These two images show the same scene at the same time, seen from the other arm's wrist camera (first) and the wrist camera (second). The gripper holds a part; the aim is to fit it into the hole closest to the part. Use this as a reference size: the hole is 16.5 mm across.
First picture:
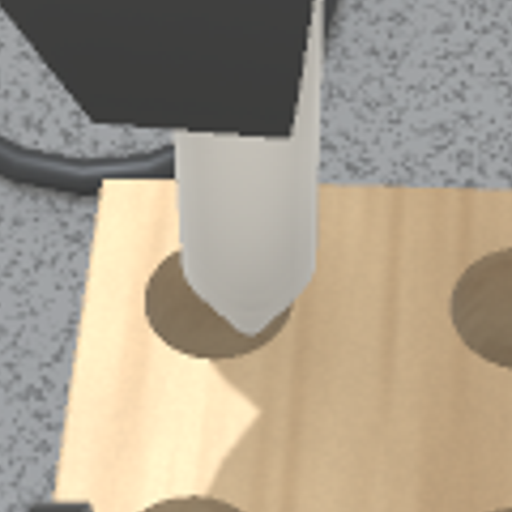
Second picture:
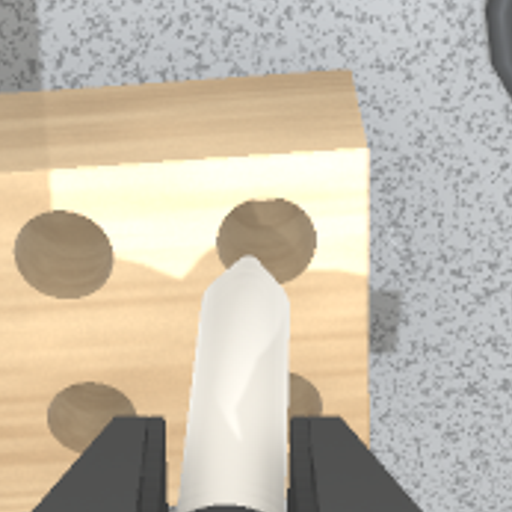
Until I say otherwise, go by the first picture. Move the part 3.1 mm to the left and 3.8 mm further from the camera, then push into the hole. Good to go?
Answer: Not yet. Swing the part's rear end 2.7 degrees to the left and 3.6 degrees further from the camera, pivoting on its leading end. Then make that move, and push it straight in.
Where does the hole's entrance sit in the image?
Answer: [219, 297]
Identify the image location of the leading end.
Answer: [250, 321]
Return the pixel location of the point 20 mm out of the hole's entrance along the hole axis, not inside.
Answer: [204, 182]
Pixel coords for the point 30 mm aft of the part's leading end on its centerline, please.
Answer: [247, 156]
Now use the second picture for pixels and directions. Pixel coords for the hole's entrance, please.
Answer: [266, 242]
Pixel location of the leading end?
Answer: [248, 264]
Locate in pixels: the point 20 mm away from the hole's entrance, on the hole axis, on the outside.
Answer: [269, 305]
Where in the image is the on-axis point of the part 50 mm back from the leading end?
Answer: [234, 465]
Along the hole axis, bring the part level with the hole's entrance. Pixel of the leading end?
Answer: [248, 264]
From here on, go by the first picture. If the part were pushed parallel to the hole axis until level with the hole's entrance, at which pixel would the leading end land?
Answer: [250, 322]
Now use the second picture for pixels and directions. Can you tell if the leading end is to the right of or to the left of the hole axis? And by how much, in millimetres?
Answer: left, 3.1 mm
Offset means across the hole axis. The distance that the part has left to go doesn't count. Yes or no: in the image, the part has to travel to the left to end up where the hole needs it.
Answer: No
